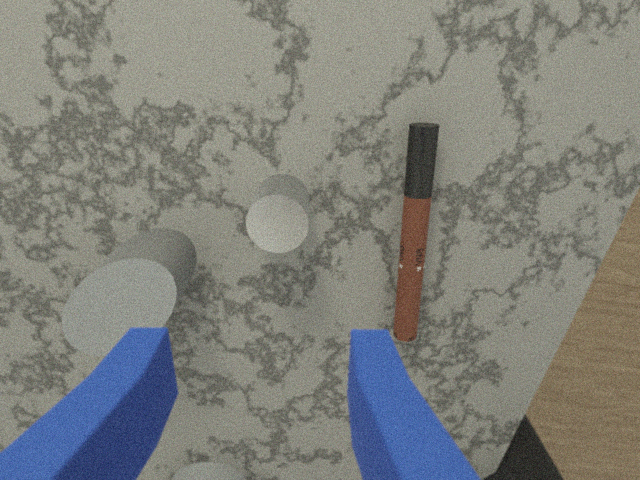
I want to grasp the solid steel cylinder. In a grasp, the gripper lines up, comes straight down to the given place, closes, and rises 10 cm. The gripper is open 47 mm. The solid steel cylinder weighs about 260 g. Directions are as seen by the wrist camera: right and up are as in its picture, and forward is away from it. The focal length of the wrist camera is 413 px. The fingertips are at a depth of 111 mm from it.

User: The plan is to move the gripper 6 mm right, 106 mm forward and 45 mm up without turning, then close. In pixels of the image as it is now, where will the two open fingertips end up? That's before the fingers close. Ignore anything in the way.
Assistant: (257, 217) and (346, 218)

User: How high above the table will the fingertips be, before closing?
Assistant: 36 mm

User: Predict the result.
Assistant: A finger hits the solid steel cylinder on the way in.

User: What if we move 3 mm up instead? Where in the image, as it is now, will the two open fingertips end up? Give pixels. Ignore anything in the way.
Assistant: (173, 352) and (348, 353)

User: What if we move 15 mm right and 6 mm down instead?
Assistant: (228, 386) and (403, 387)

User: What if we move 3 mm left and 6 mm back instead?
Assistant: (151, 370) and (337, 371)

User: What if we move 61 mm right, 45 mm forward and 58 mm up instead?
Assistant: (378, 173) and (502, 175)
